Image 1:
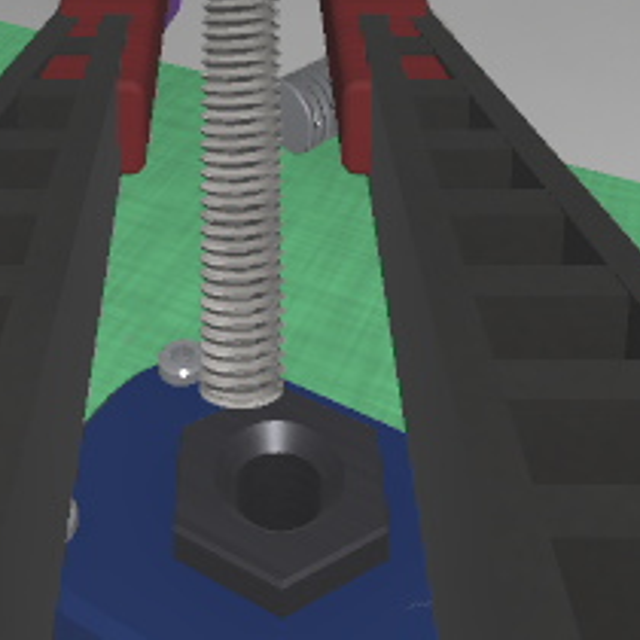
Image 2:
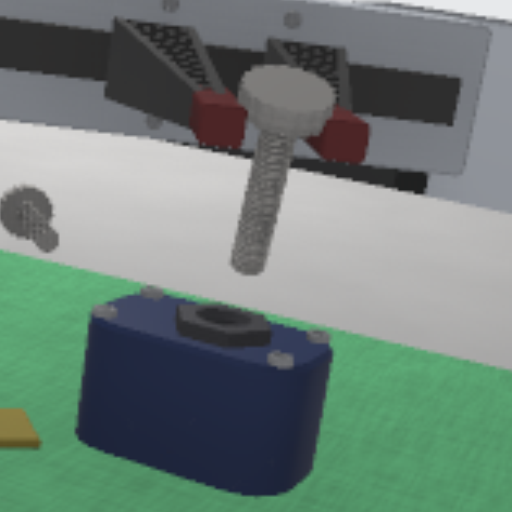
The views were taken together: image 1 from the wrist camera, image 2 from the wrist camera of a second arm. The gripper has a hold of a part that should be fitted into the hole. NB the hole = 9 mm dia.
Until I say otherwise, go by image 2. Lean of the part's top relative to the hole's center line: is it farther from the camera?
No
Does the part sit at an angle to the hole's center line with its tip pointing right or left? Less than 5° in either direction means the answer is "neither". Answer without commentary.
neither
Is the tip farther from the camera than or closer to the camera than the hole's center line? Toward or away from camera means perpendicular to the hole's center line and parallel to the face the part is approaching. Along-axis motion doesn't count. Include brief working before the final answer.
Image 2: tip at (247, 265), hole at (224, 317)
Image 1: tip at (240, 392), hole at (279, 473)
Let g be the gap along the axis, d the offset away from image 2's camera, and s the offset to the right in image 2
s ≈ 3.2 mm
In image 2 it looks 11.9 mm out along the axis: 0.96 g + 0.28 d = 11.9
In image 1 it looks 6.3 mm out along the axis: 0.7 g - 0.71 d + 0.09 s = 6.3
Solving: g = 11.5 mm, d = 2.9 mm
Answer: Farther
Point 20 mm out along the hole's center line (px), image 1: (280, 294)
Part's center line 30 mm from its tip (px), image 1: (240, 57)
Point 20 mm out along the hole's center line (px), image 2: (237, 229)
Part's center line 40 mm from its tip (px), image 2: (284, 106)
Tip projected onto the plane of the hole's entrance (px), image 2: (239, 315)
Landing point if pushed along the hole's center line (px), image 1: (241, 495)
